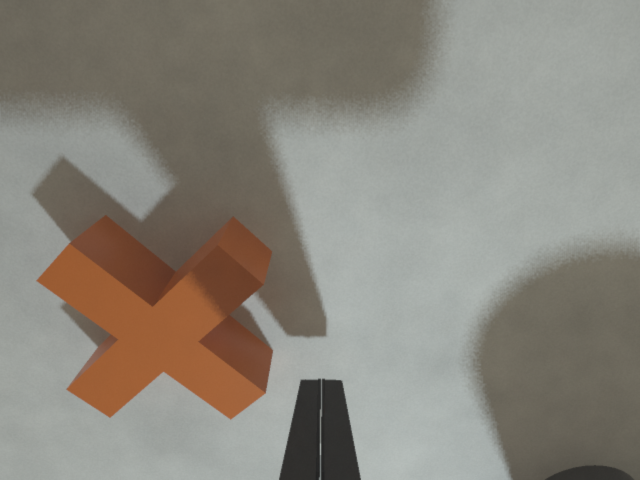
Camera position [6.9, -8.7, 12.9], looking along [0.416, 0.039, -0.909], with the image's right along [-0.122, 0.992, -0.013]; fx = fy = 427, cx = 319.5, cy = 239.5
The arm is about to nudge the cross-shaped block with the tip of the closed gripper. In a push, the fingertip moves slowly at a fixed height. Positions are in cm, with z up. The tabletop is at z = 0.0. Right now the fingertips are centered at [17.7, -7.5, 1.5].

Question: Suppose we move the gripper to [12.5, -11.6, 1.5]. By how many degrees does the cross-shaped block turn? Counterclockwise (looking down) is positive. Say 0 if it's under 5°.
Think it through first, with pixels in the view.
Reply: The push goes from [321, 385] to [203, 239].
In the view, it goes mostly up.
The center of mass is at [169, 320]. Projected to the push's height, it's at [165, 327].
The push's line passes right of the center of mass.
Pushing up, right of the center of mass, turns it counterclockwise.
Answer: 33
